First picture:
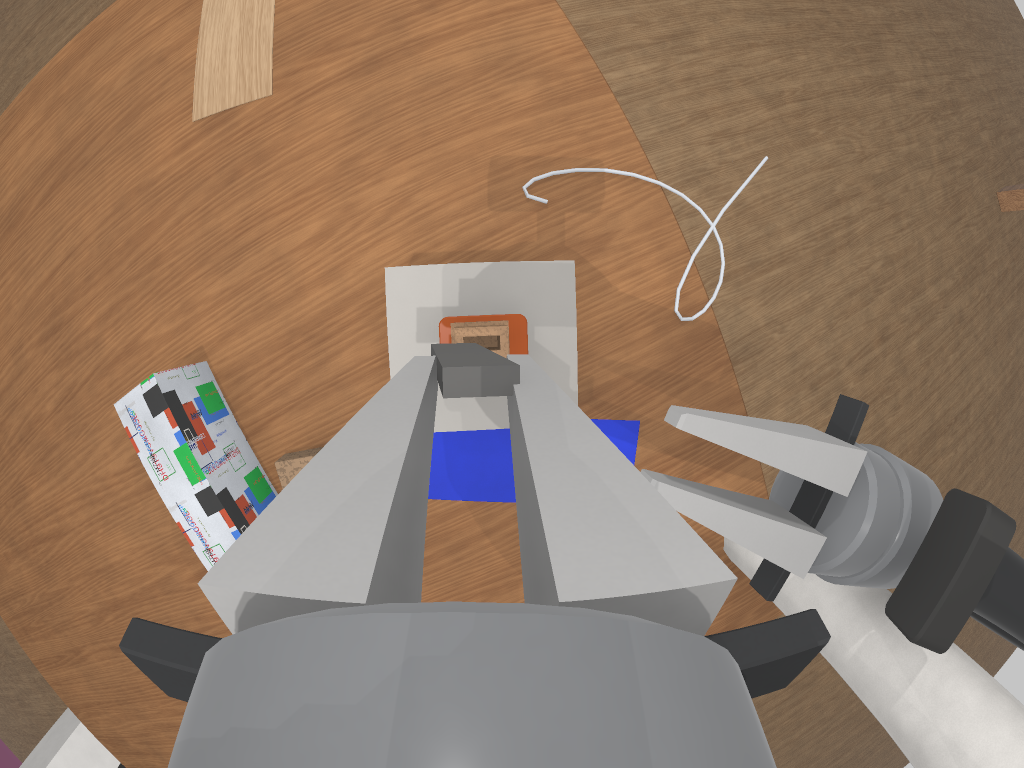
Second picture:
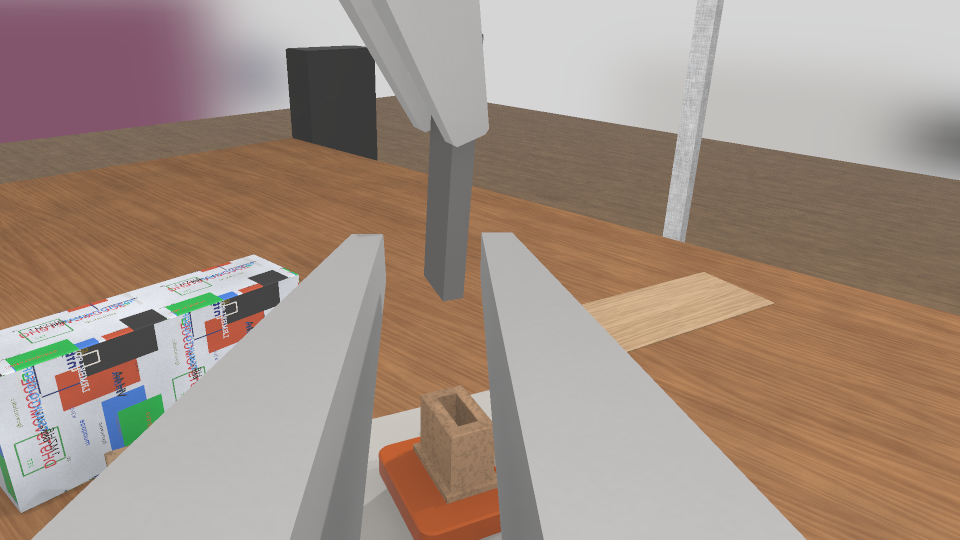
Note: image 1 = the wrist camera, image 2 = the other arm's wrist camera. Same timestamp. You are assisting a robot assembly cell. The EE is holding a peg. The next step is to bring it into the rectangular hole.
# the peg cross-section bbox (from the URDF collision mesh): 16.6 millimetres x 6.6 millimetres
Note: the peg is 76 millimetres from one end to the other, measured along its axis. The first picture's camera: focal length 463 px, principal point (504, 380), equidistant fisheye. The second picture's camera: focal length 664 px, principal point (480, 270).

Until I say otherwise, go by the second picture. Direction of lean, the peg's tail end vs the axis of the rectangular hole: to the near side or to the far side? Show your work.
Tip at (443, 286)
30 mm back along its center line: (448, 196)
If it were straight, that would be at (444, 193)
The difference has a component of 2.8 px to the near side
At about 0.98 px/mm, that's 2.8 / 0.98 = 2.9 mm
Its tail end leans asin(2.9 / 30) = 6° that way, so its tip points to the far side
So: near side
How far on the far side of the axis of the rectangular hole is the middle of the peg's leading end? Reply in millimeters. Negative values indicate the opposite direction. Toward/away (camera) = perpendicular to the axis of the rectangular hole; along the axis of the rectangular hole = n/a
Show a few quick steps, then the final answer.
Tip at (443, 286), rectangular hole at (457, 409)
Gap along the axis ≈ 37.8 mm
Pushed straight in, it lands at (441, 389)
Its miss has a component of 19.1 px to the far side
Scale that way ≈ 1.74 px/mm
Offset = 19.1 / 1.74 = 11.0 mm
So: 11.0
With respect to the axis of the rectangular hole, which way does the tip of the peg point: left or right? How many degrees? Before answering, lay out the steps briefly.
Tip at (443, 286)
30 mm back along its center line: (448, 196)
If it were straight, that would be at (444, 193)
The difference has a component of 4.4 px right
At about 3.43 px/mm, that's 4.4 / 3.43 = 1.3 mm
Its tail end leans asin(1.3 / 30) = 2° that way, so its tip points left
So: 2° left
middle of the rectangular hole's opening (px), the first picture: (481, 343)
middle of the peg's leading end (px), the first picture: (453, 352)
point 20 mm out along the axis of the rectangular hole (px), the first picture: (483, 346)
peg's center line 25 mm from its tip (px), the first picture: (459, 358)
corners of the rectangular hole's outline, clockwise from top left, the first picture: (463, 336), (499, 335), (500, 350), (463, 351)
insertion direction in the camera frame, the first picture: [-0.08, -0.15, 0.99]
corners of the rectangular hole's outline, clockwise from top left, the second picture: (436, 397), (456, 393), (478, 421), (458, 426)
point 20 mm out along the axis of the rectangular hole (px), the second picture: (458, 354)
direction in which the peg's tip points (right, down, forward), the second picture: [-0.08, 0.88, 0.47]
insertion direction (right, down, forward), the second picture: [-0.03, 0.92, 0.39]
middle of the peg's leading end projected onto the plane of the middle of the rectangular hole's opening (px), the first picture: (455, 344)
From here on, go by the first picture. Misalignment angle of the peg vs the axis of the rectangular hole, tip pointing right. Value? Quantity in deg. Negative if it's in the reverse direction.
-6
